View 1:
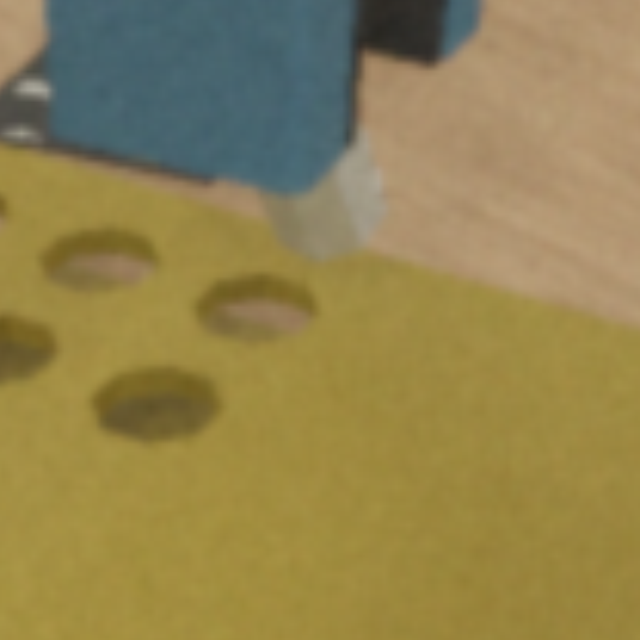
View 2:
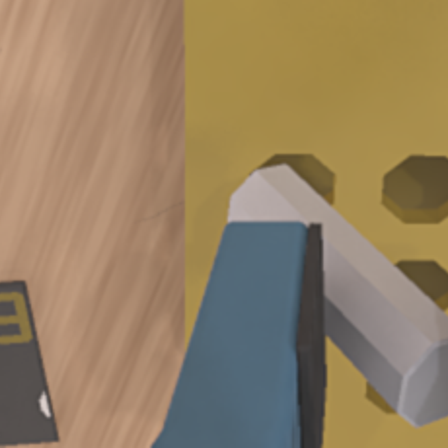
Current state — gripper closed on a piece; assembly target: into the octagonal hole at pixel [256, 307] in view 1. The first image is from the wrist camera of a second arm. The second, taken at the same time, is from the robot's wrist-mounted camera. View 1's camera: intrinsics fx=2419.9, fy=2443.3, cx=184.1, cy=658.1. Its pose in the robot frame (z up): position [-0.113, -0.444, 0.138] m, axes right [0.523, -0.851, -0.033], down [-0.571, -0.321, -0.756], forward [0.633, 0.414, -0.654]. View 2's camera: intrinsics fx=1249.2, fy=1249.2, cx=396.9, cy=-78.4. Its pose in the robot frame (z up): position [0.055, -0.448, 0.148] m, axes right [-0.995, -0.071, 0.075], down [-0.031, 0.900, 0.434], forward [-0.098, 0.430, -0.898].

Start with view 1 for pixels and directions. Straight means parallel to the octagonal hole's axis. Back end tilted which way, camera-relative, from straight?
Toward the camera.

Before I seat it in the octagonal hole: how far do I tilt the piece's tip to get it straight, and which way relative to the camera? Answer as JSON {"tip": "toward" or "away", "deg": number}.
{"tip": "toward", "deg": 29}
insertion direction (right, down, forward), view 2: [-0.08, -0.43, 0.90]
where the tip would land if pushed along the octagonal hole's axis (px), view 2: (265, 153)
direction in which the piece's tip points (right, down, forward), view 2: [-0.57, -0.33, 0.75]
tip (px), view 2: (264, 202)

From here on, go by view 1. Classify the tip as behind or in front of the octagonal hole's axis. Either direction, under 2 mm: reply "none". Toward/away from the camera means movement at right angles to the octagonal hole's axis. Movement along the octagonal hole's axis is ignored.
none
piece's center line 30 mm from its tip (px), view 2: (407, 346)
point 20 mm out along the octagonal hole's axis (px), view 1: (253, 112)
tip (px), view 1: (329, 209)
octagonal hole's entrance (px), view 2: (292, 188)
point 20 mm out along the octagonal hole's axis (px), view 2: (292, 295)
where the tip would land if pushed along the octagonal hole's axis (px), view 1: (328, 305)
